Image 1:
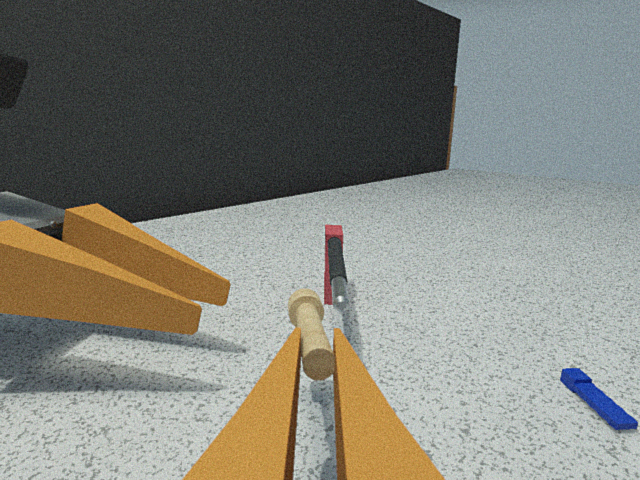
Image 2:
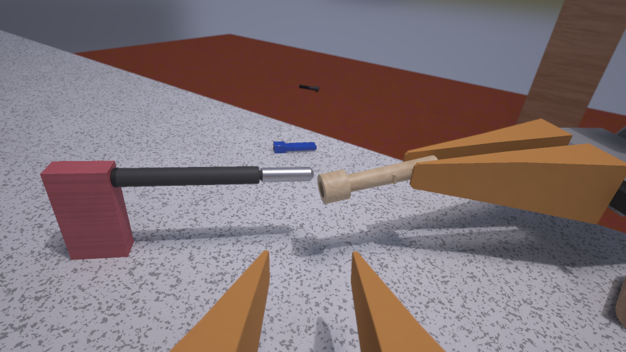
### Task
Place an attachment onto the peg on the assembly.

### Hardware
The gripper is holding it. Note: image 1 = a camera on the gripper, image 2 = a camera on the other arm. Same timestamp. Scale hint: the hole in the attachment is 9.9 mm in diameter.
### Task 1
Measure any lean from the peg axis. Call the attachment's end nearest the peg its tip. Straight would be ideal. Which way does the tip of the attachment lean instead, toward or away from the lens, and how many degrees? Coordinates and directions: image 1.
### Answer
Away from the lens, 8°
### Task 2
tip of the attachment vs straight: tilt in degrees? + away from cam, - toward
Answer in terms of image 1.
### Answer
+8°
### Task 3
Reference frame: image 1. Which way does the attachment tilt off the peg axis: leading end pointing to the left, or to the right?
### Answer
left
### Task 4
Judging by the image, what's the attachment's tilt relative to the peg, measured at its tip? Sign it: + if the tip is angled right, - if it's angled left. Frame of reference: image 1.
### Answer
-7°
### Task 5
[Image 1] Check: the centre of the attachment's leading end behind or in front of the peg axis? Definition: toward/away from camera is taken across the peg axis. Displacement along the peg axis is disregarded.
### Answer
in front
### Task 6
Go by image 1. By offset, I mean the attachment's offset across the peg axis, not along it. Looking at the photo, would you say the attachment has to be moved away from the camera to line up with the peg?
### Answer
Yes
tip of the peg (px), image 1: [341, 305]
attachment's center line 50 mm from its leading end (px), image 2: [399, 172]
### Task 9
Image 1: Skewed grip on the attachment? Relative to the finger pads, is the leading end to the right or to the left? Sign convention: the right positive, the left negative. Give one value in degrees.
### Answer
-6
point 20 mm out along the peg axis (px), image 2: [343, 173]
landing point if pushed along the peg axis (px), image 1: [304, 303]
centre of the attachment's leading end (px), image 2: [321, 189]
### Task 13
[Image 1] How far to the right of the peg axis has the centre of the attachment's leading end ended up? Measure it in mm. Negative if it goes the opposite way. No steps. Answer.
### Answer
-19.8
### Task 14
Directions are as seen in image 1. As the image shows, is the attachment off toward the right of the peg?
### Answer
No
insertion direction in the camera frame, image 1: [0.00, -0.28, 0.96]
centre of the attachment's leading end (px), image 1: [304, 304]
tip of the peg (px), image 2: [313, 174]
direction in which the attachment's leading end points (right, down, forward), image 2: [-0.96, 0.20, -0.19]
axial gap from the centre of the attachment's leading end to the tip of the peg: 1.7 mm
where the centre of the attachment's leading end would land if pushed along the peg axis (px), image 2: [318, 189]
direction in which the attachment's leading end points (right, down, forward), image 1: [-0.11, -0.14, 0.98]
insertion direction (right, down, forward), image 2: [-0.98, 0.02, -0.18]
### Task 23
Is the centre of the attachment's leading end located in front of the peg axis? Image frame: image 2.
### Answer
yes
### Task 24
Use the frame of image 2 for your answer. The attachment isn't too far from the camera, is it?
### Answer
No, it isn't.
